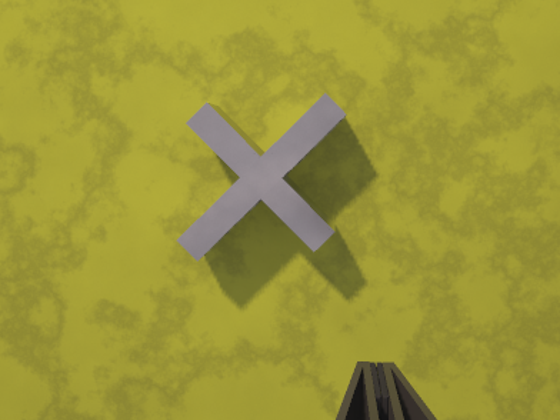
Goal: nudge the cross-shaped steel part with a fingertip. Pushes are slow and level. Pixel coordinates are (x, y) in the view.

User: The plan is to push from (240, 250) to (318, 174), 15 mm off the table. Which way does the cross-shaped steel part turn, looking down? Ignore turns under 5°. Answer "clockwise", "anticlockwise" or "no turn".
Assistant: anticlockwise
